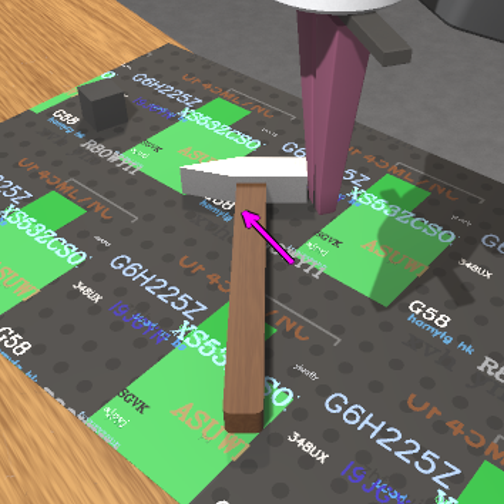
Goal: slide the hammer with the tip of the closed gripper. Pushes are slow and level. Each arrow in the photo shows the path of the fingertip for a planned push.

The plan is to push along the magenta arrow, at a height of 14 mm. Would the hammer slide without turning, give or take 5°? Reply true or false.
false
